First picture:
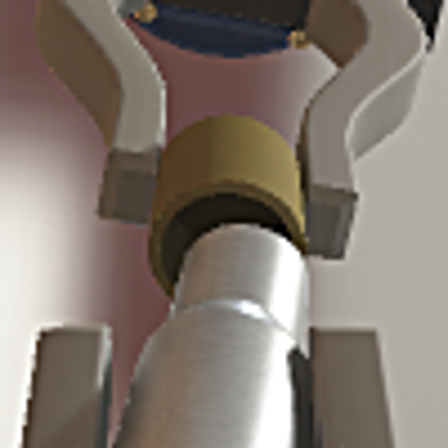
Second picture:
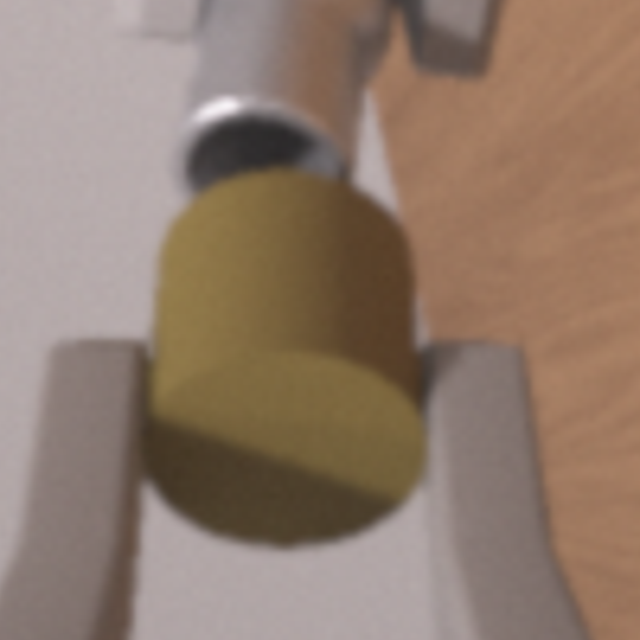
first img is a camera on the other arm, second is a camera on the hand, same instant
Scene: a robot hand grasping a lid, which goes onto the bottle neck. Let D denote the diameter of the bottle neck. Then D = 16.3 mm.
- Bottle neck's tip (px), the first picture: (245, 281)
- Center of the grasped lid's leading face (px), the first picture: (226, 252)
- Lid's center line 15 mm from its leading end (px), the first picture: (228, 190)
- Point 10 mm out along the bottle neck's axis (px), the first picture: (254, 236)
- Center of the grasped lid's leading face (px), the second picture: (285, 264)
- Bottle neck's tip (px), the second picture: (261, 176)
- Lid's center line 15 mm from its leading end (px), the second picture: (285, 420)
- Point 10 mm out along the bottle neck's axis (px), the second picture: (244, 265)
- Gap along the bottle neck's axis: 7.7 mm
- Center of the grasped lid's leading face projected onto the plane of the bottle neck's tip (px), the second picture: (296, 195)
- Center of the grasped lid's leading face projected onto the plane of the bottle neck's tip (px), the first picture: (219, 287)
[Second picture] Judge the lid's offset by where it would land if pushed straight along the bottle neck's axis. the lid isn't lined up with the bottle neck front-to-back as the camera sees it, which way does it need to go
forward, toward the camera
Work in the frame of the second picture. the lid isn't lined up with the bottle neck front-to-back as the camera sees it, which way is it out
back, away from the camera
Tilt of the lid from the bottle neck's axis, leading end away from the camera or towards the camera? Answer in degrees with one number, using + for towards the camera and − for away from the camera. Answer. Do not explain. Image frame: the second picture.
-1
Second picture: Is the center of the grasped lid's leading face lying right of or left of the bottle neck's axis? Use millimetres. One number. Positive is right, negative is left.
3.3
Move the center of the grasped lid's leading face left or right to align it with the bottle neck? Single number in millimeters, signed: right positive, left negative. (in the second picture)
-3.3
